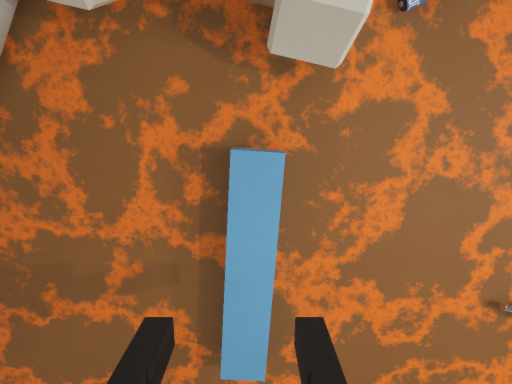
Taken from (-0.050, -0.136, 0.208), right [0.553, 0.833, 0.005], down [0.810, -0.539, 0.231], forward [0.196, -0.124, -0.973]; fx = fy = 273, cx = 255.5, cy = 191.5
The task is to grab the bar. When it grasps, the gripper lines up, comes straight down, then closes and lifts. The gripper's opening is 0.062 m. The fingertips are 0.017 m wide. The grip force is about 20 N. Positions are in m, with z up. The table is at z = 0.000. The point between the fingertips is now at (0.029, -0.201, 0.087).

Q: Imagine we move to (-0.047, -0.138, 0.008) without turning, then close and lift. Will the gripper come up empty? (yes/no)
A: yes

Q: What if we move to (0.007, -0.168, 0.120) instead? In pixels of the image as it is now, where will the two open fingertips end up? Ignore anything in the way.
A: (183, 307) and (351, 307)

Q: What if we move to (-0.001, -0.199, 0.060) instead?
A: (158, 258) and (263, 258)

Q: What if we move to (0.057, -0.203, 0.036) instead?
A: (216, 307) and (302, 307)

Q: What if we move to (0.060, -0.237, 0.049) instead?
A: (175, 347) and (265, 347)

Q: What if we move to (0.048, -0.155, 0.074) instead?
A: (268, 298) and (379, 298)

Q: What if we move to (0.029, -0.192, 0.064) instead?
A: (197, 295) and (302, 295)

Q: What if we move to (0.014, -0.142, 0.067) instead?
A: (252, 232) and (365, 232)

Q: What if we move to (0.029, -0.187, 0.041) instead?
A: (209, 271) and (302, 271)
